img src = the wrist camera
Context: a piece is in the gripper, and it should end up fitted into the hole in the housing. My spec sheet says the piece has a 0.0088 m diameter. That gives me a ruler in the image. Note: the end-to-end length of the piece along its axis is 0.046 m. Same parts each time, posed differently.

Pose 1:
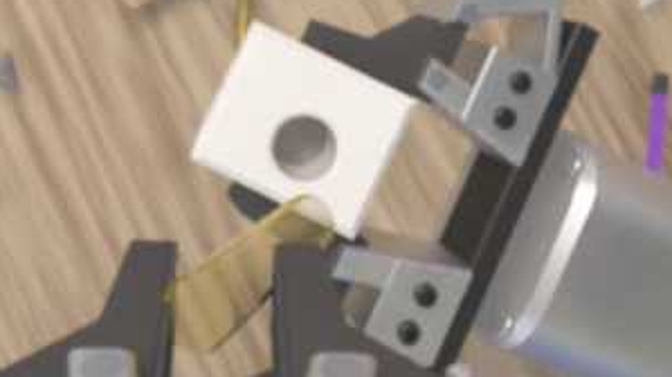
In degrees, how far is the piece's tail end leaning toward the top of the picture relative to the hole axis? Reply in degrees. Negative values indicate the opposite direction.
-1

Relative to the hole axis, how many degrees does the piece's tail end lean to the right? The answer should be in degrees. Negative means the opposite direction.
-21

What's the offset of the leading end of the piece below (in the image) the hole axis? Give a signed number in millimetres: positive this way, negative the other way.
7

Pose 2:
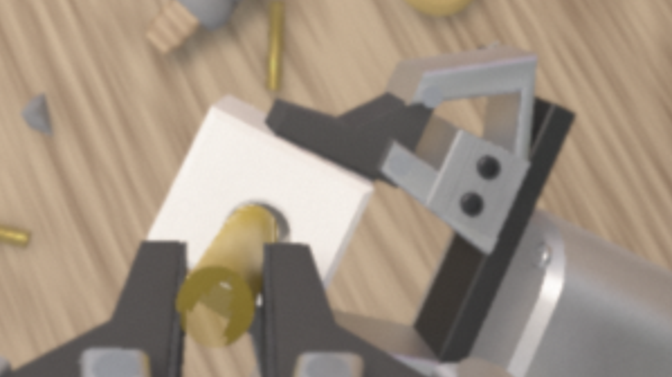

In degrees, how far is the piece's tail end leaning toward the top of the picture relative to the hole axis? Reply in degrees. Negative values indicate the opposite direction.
2

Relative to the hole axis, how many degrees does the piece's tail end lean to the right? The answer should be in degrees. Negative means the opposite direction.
-2

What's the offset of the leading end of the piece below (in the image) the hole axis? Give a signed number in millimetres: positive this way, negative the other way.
-7

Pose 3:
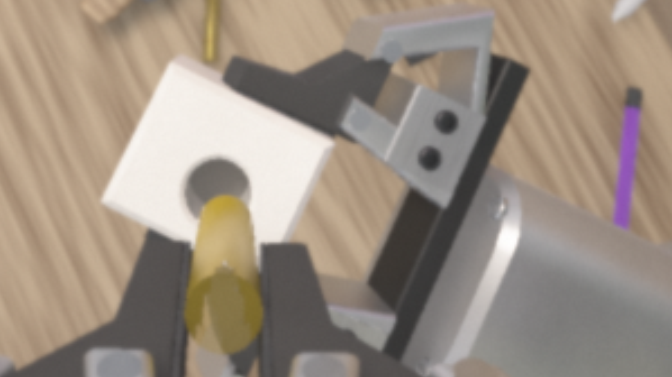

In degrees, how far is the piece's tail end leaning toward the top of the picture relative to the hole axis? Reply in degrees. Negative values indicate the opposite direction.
0

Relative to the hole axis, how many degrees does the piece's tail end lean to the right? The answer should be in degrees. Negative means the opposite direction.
0

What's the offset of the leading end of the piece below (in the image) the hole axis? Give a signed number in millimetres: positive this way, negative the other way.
0

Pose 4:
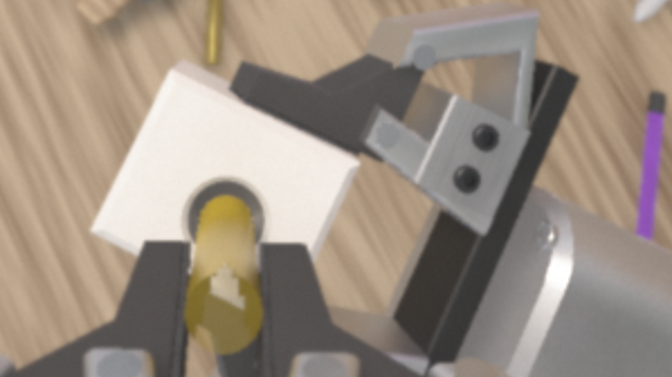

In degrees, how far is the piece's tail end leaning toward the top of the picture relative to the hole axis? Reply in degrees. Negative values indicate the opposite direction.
0

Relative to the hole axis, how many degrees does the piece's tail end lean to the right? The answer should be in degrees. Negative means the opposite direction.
0

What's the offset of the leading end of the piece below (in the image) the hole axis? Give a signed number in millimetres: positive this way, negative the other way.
0

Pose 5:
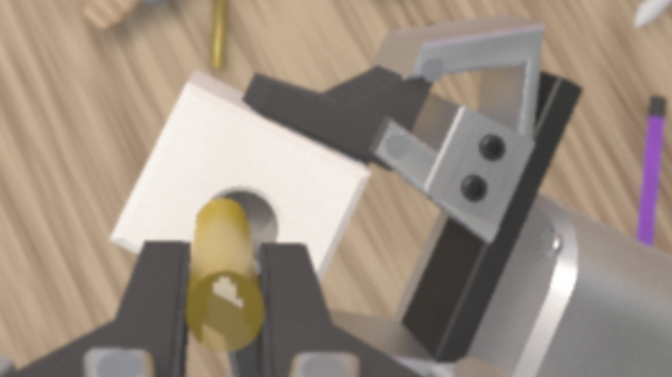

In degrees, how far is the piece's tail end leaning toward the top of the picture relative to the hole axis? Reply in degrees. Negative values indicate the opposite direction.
1

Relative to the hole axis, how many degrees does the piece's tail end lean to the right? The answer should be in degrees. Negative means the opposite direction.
1

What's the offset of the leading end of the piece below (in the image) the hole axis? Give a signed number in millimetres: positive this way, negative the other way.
-2

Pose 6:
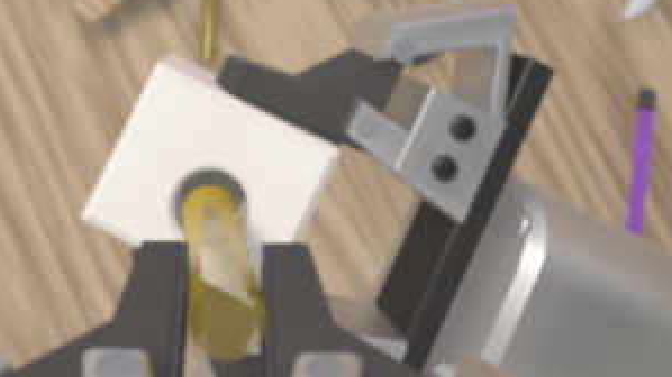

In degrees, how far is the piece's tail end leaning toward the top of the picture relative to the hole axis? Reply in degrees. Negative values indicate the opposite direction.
-3

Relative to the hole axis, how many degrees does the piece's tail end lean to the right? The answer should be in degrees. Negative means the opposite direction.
4

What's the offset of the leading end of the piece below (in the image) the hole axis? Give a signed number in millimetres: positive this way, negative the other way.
-1

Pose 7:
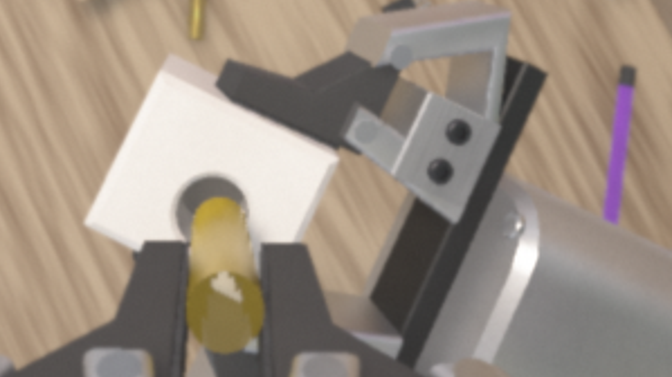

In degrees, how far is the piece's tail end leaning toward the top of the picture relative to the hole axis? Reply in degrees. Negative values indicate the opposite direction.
3

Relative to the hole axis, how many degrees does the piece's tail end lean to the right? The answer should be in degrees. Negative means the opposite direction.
0

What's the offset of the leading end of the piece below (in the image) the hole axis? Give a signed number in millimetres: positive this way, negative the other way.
-1

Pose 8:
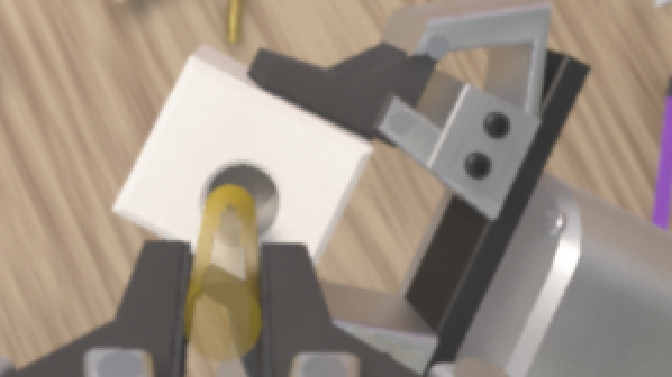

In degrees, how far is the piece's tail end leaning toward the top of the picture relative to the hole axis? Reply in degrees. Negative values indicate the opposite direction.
-2

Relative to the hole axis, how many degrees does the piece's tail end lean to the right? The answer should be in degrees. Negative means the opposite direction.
0

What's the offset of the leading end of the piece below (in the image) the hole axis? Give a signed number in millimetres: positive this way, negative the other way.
0
